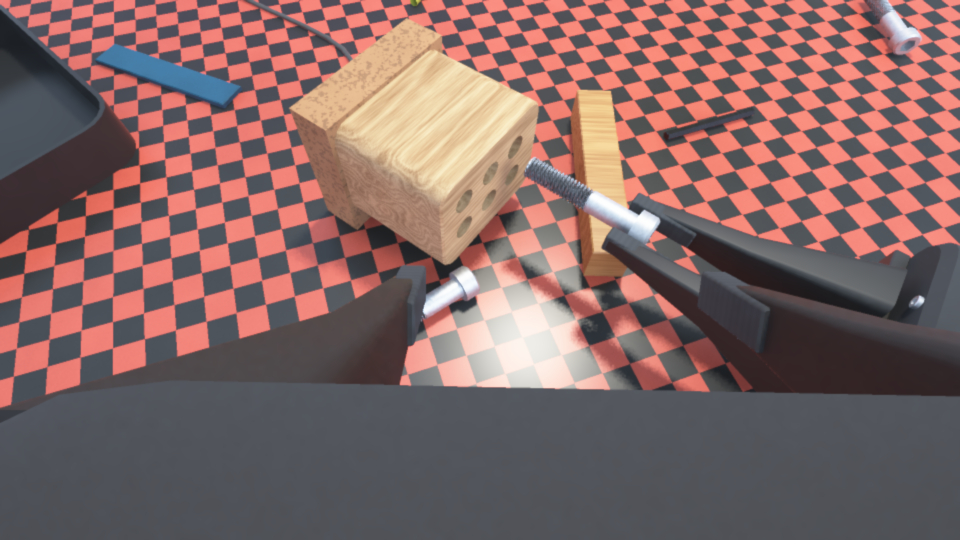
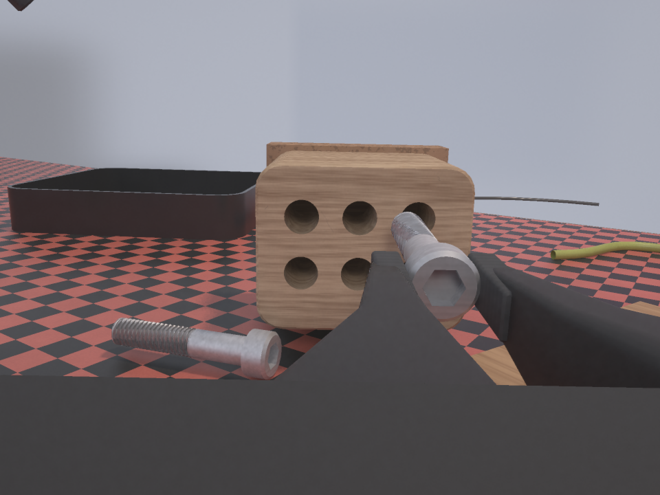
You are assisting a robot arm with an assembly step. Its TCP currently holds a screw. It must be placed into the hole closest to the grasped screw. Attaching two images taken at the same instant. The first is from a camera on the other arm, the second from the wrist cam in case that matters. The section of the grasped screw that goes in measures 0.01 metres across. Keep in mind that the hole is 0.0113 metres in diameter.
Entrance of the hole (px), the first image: (515, 147)
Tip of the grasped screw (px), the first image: (529, 166)
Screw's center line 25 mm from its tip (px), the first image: (578, 194)
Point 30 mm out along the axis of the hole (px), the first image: (572, 178)
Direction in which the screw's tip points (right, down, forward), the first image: [-0.80, -0.53, 0.28]
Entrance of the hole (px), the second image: (418, 219)
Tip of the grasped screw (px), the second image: (406, 227)
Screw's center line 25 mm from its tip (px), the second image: (419, 247)
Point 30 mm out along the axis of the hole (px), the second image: (434, 239)
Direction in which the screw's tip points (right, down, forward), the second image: [0.00, -0.25, 0.97]
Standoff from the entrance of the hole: 11 mm
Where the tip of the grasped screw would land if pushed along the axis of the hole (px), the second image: (402, 220)
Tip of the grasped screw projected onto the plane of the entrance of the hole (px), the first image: (508, 155)
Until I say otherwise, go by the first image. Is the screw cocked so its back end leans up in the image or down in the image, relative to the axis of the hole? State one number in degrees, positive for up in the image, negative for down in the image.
-0.7
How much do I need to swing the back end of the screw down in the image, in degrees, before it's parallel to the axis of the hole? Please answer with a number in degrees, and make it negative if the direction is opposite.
-0.7
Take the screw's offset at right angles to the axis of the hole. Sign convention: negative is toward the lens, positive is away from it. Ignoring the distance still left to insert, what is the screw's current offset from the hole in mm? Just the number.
-3
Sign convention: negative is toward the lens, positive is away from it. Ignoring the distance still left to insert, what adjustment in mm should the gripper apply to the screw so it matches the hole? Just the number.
3
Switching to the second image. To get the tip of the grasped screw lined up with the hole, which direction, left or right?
Right
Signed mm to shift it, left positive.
-5 mm
